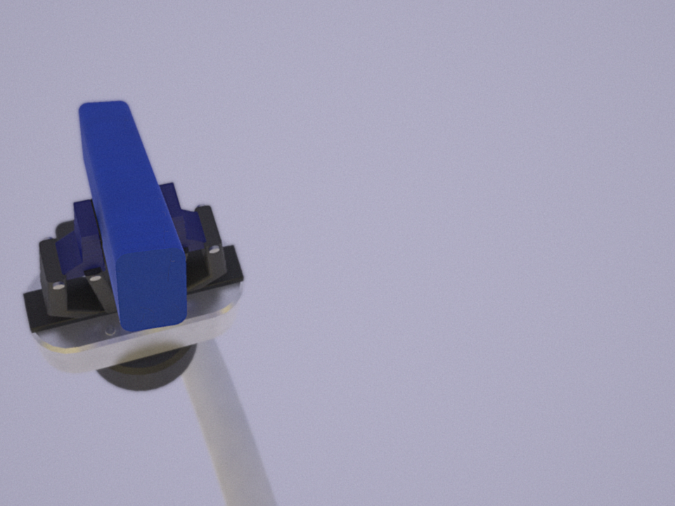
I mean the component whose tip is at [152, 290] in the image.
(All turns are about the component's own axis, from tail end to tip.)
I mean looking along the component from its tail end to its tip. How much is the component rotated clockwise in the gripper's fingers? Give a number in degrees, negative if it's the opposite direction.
-6
